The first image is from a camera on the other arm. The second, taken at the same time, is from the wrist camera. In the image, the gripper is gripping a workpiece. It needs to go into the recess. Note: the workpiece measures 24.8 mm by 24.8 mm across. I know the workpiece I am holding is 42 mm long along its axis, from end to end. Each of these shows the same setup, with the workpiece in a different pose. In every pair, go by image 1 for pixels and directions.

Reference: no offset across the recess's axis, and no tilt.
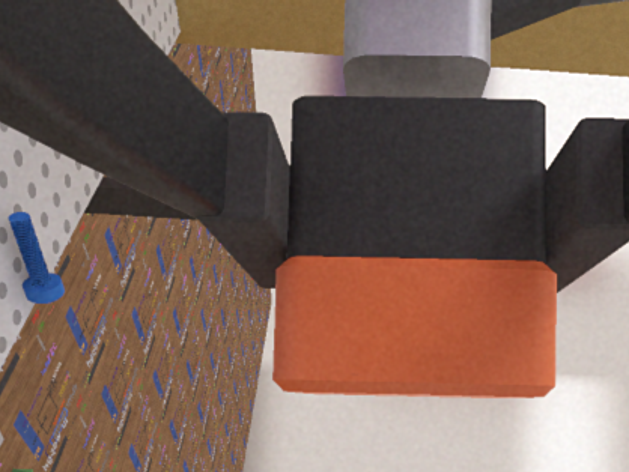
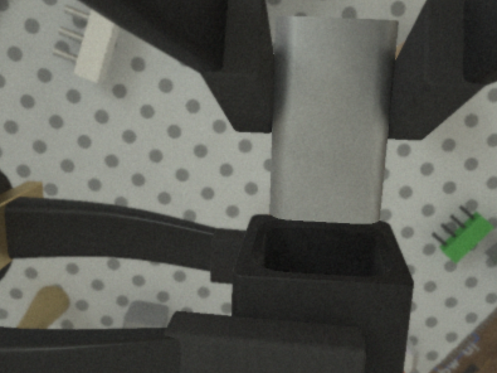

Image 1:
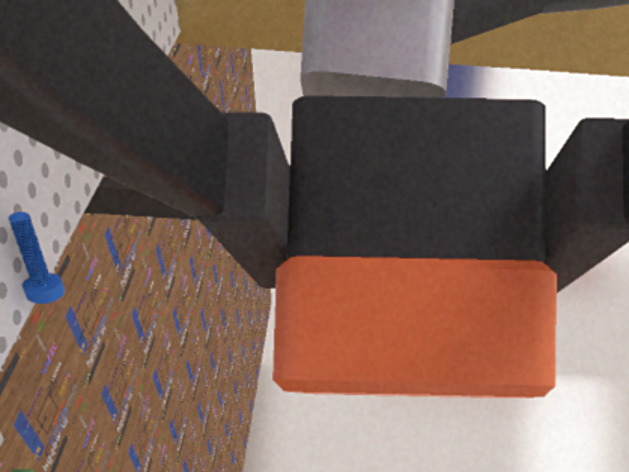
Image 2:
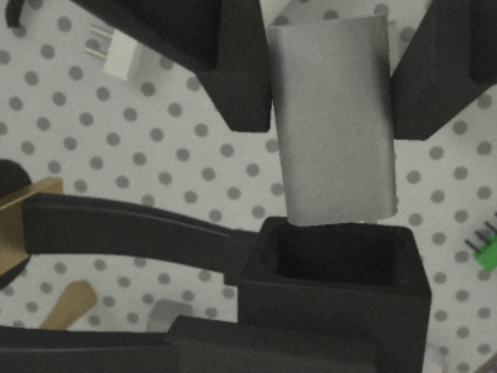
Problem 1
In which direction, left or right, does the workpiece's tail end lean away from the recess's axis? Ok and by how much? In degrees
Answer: Right, 3 degrees
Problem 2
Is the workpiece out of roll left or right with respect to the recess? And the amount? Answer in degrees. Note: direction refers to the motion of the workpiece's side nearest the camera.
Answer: Right, 4 degrees
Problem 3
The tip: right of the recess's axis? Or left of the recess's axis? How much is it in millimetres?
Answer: Left, 7.7 mm
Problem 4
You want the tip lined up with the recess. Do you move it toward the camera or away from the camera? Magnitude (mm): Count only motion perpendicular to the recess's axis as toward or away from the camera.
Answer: Toward, 0.2 mm
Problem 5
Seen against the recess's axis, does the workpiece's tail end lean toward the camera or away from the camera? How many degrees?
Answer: Toward, 9 degrees
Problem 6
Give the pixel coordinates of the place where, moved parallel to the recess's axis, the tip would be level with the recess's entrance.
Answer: (370, 150)
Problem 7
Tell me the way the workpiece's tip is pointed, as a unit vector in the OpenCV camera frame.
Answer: [-0.08, 0.99, 0.08]
